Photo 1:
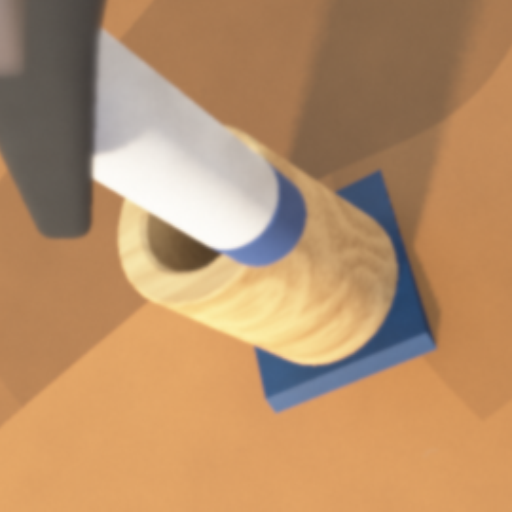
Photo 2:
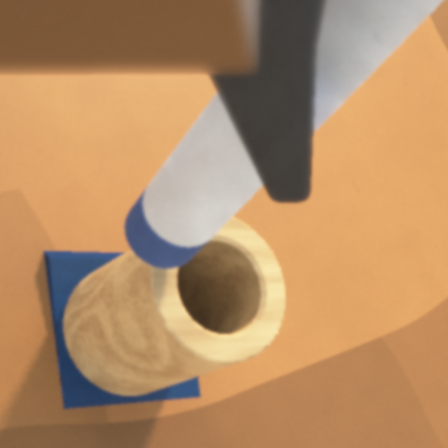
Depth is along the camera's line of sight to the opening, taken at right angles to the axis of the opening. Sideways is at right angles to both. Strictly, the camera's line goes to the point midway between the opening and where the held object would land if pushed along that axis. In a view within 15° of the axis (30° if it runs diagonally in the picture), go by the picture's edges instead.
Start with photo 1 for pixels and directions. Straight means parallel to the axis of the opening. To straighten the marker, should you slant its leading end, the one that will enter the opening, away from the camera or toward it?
toward
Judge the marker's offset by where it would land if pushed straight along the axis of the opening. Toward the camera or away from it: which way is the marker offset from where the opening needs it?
Toward
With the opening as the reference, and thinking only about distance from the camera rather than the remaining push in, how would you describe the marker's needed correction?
Further from the camera
